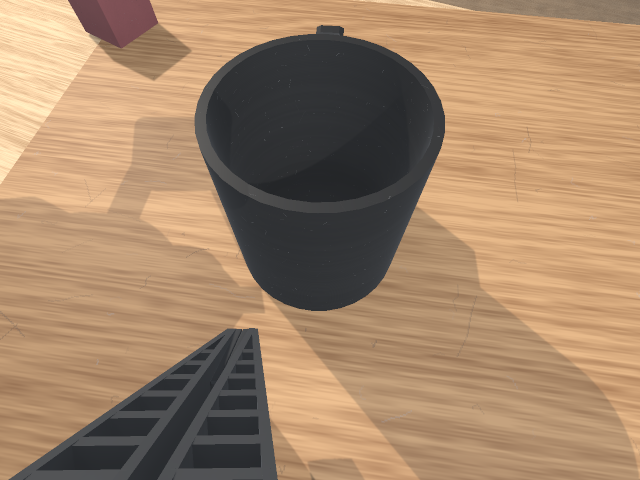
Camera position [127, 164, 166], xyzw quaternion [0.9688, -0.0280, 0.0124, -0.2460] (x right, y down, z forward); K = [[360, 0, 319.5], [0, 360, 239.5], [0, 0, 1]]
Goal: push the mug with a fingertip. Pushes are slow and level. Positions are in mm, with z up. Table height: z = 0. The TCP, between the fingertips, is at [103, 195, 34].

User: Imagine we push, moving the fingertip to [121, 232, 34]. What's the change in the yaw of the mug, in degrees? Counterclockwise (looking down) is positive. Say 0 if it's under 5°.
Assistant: 0

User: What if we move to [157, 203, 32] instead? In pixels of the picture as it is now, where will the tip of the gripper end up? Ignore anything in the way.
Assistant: [388, 313]

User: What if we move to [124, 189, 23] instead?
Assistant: [304, 360]
